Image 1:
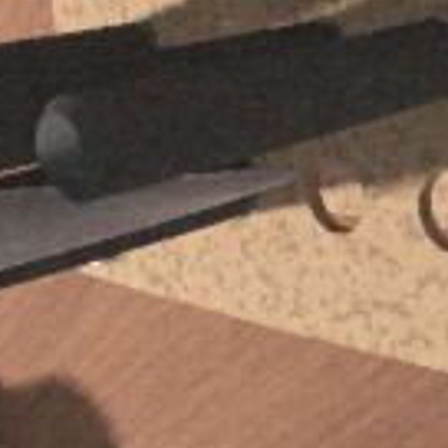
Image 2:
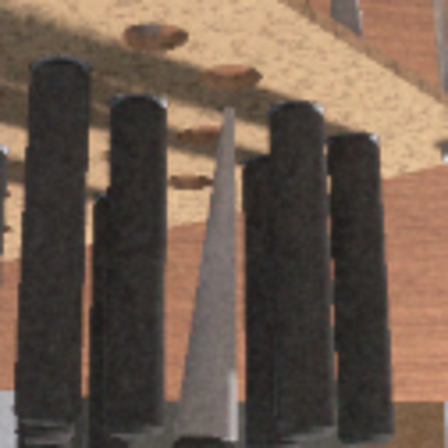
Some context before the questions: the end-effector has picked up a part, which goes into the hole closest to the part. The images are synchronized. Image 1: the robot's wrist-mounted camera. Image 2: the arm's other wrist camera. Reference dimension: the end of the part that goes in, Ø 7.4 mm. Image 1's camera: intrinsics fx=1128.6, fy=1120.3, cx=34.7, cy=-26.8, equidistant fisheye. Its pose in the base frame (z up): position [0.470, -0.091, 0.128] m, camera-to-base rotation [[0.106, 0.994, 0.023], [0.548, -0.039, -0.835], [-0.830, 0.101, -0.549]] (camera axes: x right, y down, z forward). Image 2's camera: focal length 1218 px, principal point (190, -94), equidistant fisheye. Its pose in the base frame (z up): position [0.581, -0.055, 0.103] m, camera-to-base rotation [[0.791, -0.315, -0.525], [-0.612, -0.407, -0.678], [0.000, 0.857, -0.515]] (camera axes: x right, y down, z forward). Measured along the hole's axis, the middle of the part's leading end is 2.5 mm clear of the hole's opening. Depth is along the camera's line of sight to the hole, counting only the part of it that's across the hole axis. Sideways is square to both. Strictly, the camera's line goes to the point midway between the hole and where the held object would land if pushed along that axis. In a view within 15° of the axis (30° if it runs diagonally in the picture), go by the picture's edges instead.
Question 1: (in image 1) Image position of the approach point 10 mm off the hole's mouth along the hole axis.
(266, 220)
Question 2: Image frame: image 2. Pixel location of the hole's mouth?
(230, 77)
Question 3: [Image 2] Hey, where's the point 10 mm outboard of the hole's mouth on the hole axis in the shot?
(231, 153)
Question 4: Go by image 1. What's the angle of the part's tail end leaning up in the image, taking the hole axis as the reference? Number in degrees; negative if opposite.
4
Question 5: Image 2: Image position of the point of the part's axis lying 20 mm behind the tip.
(218, 264)
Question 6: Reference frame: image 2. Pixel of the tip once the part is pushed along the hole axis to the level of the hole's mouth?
(228, 91)
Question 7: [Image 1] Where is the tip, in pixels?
(291, 173)
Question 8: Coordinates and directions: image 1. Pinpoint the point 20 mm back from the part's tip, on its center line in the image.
(144, 202)
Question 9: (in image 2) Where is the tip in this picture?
(229, 110)
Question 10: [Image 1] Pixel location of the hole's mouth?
(334, 197)
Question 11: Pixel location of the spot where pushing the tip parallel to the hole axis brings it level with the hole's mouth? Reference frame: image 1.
(307, 167)
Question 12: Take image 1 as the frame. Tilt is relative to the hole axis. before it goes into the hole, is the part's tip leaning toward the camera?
no
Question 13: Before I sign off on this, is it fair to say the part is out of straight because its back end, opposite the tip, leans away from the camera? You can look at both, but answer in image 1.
No
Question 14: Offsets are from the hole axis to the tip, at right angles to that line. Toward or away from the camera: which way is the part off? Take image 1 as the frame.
Away from the camera
